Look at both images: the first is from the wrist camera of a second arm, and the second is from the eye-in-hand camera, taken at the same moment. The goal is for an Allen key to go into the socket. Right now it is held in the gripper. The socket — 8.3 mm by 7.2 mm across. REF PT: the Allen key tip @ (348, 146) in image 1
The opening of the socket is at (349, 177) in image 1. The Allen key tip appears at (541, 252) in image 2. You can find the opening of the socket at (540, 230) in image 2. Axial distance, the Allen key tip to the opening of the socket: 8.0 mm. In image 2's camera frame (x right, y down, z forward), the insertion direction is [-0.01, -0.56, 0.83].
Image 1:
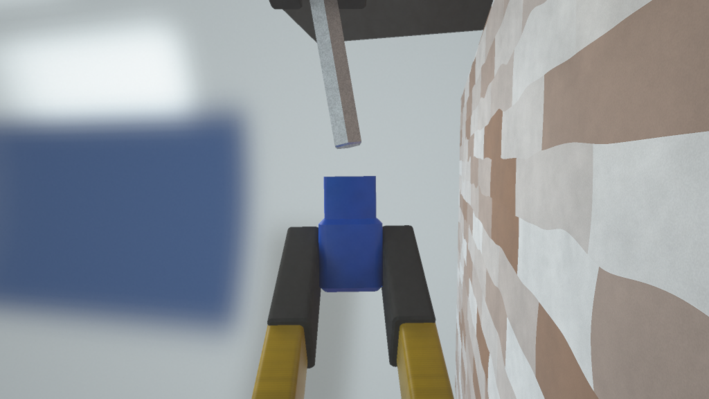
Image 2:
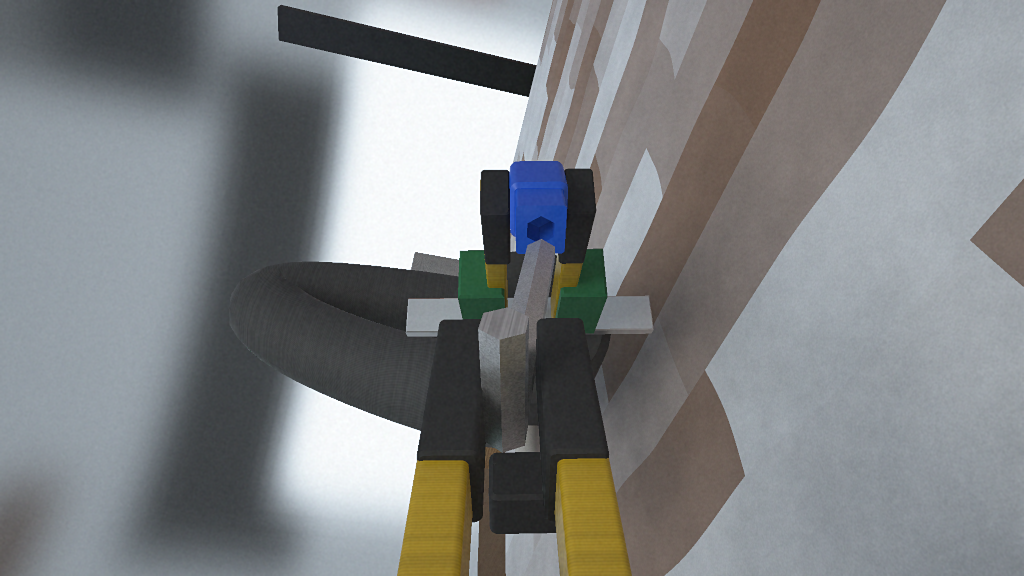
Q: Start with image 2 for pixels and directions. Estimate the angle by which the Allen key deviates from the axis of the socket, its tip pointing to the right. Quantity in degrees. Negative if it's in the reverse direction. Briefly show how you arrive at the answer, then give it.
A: Tip at (541, 252)
50 mm back along its center line: (512, 388)
If it were straight, that would be at (556, 392)
The difference has a component of 43.5 px to the left
At about 5.59 px/mm, that's 43.5 / 5.59 = 7.8 mm
Its tail end leans asin(7.8 / 50) = 9° that way, so its tip points to the right
Final answer: +9

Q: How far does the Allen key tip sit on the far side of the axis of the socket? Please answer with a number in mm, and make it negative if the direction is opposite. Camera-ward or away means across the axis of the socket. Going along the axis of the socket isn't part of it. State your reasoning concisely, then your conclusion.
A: Image 2: tip at (541, 252), socket at (540, 230)
Image 1: tip at (348, 146), socket at (349, 177)
Let g be the gap along the axis, d the offset away from image 2's camera, and s the offset to the right in image 2
s ≈ -0.5 mm
In image 2 it looks 5.5 mm out along the axis: 0.47 g + 0.88 d = 5.5
In image 1 it looks 8.1 mm out along the axis: 1.0 g + 0.04 d = 8.1
Solving: g = 8.0 mm, d = 2.0 mm
Final answer: +2.0

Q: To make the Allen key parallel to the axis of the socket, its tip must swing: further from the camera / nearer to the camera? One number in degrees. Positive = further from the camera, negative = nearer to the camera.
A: -2
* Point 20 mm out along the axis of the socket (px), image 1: (348, 102)
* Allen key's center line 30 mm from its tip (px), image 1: (329, 33)
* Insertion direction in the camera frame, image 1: [0.01, 1.00, 0.02]
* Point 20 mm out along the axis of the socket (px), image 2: (545, 270)
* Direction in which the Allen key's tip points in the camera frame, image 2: [0.15, -0.54, 0.83]
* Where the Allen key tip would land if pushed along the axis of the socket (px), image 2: (539, 236)
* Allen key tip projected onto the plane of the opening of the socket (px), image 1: (348, 177)
